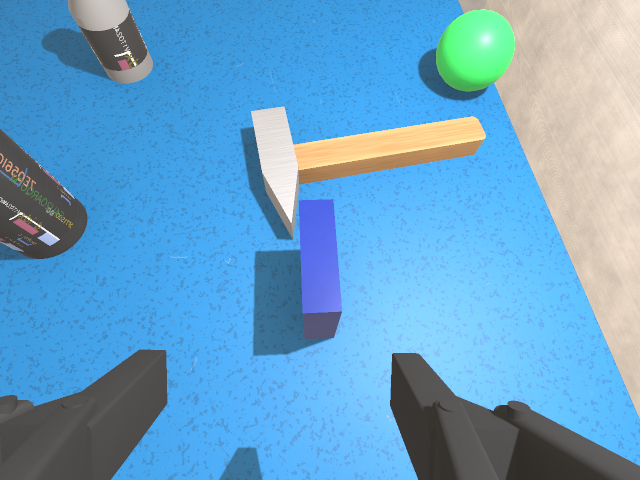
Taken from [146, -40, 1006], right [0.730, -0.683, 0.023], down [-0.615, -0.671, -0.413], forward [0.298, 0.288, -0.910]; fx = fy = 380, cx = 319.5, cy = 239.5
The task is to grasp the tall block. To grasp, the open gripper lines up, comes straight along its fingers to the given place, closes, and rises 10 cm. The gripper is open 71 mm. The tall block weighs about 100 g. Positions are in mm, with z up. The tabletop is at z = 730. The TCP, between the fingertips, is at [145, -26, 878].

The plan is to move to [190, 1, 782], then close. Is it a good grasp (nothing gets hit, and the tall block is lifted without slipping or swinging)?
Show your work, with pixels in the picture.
Open fingertips: [259, 301] and [377, 303]
Their height above the table: 52 mm
Way in: clear.
The fingers overlap it by 28 mm from their tips.
Width at the pads: 21 mm
Once gripped, the pads press on it head-on.
Weight: about 100 g
Center of mass: [317, 275]
The pads can hold that.
Answer: Yes.

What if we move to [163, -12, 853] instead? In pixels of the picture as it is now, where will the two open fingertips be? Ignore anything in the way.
[206, 324] and [383, 326]

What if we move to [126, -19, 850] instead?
[138, 405] and [329, 408]
